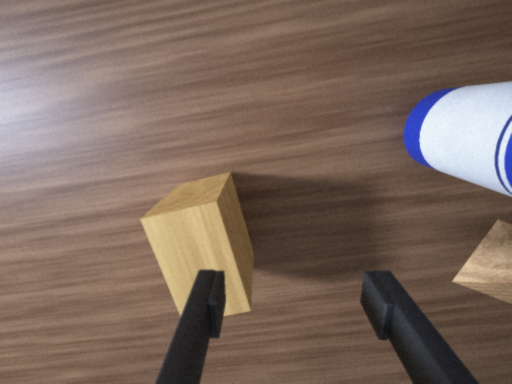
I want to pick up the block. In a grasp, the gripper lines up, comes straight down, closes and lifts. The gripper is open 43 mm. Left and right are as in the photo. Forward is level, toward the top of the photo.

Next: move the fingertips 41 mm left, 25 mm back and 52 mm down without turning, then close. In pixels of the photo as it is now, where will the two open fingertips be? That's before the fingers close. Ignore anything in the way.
[164, 261] and [243, 262]

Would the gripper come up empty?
Yes.
